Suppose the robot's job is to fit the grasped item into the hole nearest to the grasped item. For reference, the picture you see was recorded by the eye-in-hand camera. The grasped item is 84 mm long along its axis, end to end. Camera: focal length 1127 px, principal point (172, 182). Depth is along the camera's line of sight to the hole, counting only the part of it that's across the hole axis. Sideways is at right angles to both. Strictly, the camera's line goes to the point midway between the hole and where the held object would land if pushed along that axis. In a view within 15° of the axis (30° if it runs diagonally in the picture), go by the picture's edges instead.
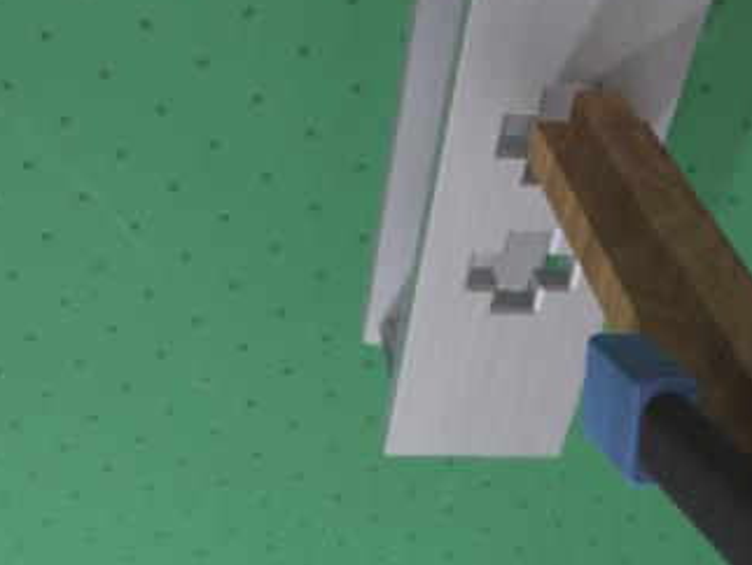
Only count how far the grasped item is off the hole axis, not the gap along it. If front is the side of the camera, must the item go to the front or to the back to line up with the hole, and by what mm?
To the front, 2.7 mm.

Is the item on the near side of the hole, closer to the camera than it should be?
No

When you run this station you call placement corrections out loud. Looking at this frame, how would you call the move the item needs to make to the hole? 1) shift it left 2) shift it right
1

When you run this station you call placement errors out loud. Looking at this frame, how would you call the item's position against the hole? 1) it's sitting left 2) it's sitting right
2

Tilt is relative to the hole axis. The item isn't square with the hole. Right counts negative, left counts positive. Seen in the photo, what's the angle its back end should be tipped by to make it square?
2°

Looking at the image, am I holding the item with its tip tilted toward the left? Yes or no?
Yes

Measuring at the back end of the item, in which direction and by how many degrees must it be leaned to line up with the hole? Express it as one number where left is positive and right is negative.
+2°

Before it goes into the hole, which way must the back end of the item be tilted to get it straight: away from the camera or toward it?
The back end must be tilted 3° away from the camera.
